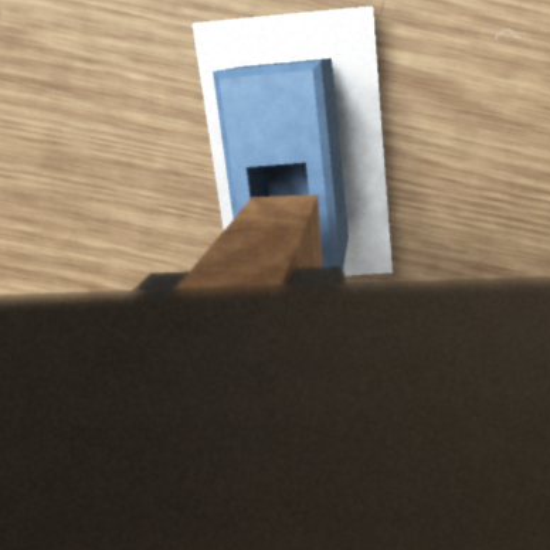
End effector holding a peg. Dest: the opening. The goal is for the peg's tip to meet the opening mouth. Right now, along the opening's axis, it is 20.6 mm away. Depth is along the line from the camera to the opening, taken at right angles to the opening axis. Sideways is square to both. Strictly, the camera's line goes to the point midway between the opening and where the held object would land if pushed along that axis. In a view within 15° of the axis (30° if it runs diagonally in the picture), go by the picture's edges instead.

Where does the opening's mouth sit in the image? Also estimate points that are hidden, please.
(281, 208)
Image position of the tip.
(288, 244)
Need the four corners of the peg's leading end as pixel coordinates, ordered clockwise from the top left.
(251, 197), (317, 194), (324, 290), (260, 292)
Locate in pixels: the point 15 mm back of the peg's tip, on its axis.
(276, 270)
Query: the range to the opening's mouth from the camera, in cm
14.6 cm
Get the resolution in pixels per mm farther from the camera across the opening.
4.2
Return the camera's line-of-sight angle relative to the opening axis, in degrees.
17
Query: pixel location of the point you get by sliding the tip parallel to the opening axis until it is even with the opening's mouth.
(300, 217)
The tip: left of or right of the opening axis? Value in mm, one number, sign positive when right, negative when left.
4.9
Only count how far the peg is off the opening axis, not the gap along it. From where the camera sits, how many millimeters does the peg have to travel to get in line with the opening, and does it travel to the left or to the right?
4.9 mm, to the left
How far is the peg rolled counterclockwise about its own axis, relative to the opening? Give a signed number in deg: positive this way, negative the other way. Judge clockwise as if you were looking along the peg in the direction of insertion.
-2
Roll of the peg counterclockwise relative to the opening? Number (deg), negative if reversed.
-2
